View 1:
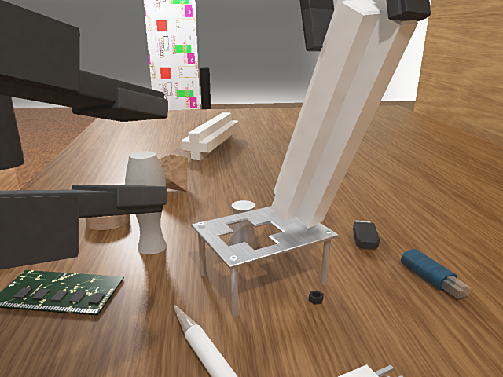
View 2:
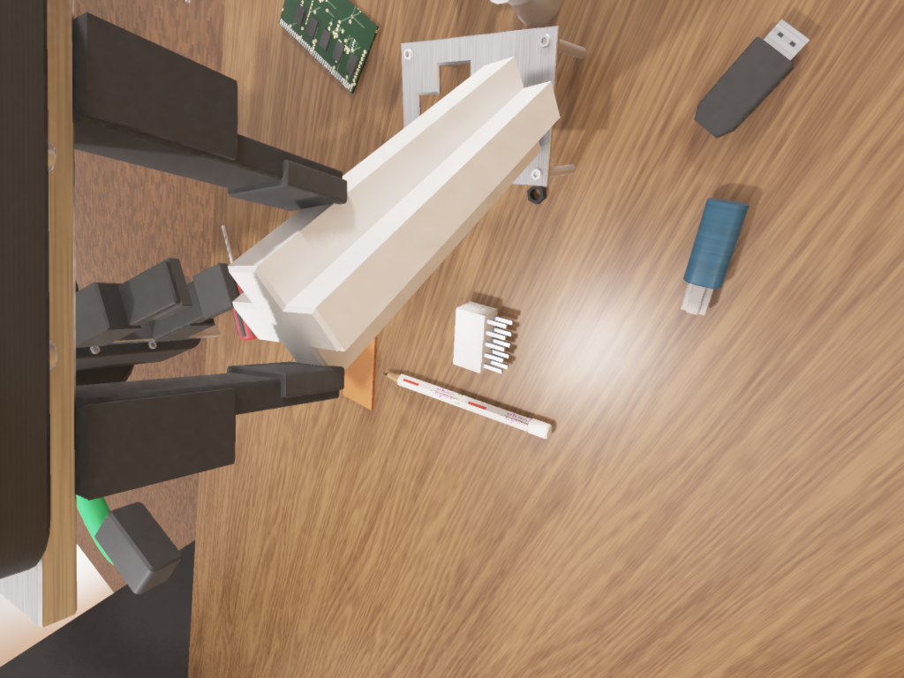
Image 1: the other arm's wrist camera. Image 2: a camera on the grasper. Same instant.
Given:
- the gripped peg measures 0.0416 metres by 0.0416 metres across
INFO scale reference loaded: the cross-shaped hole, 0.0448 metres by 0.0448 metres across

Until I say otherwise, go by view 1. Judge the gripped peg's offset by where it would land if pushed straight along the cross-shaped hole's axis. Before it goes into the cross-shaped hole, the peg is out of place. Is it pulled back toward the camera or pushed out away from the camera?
Pushed out
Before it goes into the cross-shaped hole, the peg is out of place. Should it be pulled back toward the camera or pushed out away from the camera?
Pulled back
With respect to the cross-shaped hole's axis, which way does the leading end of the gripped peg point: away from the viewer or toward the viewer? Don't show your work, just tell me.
away
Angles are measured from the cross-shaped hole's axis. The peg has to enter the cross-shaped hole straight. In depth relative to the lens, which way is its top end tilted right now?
Toward the lens
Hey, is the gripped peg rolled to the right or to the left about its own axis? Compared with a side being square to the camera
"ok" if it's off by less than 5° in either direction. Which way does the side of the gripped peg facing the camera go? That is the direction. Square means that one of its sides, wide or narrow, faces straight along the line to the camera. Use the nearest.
left
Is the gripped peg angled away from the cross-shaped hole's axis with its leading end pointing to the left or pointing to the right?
left
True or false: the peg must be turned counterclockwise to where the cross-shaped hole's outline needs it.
False
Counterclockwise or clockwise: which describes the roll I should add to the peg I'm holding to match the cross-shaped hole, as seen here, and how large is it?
Clockwise, 10°.
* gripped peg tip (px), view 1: x=296, y=207
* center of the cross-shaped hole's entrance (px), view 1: x=250, y=232
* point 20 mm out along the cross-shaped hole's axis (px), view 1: x=250, y=207
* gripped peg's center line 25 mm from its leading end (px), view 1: x=306, y=184
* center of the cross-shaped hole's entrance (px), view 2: x=453, y=113
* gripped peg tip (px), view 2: x=515, y=108
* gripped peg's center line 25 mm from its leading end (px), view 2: x=489, y=132
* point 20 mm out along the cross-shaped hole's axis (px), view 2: x=430, y=112
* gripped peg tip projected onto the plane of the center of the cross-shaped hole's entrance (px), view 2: x=525, y=109
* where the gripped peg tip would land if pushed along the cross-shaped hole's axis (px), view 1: x=296, y=220
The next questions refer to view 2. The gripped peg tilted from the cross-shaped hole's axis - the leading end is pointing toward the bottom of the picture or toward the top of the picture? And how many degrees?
24° up
